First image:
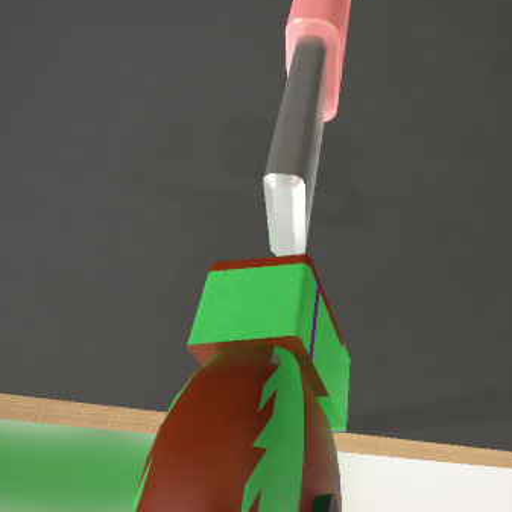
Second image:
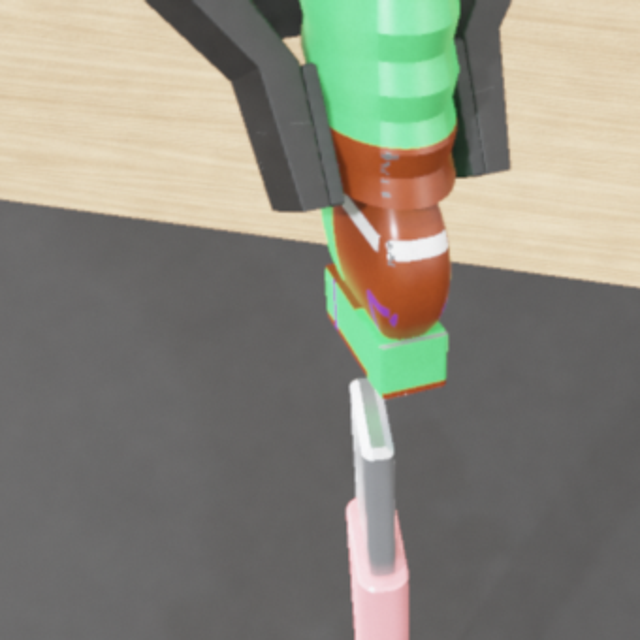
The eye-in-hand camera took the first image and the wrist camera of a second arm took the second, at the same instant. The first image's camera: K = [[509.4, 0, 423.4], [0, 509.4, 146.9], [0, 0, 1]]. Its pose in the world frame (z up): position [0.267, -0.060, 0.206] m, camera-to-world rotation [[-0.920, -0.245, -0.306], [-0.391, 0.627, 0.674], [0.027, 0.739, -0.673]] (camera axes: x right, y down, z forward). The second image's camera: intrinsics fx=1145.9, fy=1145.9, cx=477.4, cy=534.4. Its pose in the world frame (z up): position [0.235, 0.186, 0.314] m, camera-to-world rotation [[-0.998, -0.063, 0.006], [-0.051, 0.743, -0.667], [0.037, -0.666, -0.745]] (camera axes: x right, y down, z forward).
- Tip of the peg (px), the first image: (284, 226)
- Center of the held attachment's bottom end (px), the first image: (289, 317)
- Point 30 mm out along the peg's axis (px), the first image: (247, 425)
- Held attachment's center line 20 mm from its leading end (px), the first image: (266, 473)
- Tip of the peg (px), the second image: (371, 412)
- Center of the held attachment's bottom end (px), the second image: (385, 349)
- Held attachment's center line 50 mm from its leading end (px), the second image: (378, 88)
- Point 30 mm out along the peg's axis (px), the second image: (366, 288)
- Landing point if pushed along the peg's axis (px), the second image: (386, 410)
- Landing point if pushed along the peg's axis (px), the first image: (303, 227)

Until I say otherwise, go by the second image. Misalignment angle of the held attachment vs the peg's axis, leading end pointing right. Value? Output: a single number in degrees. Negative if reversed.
0

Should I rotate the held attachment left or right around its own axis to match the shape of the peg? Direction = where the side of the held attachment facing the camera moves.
Left

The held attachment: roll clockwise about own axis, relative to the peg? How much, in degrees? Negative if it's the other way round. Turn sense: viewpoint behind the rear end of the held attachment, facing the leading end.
-13

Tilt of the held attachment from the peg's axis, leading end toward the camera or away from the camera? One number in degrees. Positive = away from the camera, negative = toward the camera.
-5

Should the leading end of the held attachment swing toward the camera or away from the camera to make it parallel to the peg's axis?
Away

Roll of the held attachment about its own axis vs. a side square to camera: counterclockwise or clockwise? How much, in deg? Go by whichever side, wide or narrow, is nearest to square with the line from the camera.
Counterclockwise, 20°

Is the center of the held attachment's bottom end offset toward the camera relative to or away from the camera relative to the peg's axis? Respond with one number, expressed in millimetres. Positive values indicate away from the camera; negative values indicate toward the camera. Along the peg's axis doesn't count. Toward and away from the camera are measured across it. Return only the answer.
0
